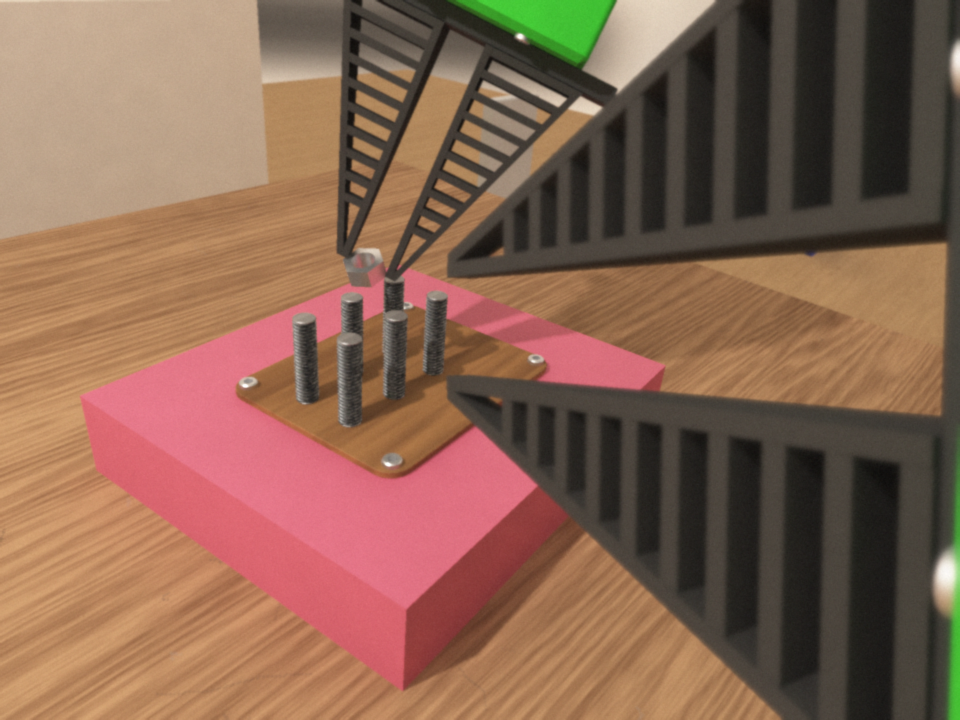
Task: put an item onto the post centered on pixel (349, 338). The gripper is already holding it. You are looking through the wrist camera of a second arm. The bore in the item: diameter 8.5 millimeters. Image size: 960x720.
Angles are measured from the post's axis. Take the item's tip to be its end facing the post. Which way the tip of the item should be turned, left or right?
It should be turned to the left.

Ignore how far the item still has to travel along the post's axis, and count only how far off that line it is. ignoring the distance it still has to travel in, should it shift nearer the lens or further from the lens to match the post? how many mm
nearer the lens, 33.0 mm

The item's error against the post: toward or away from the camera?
Away

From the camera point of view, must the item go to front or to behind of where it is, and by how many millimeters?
To front, 33.0 mm

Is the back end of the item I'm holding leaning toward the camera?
Yes.

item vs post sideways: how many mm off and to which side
5.9 mm, right

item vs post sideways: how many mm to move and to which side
5.9 mm, left

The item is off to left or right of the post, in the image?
Right
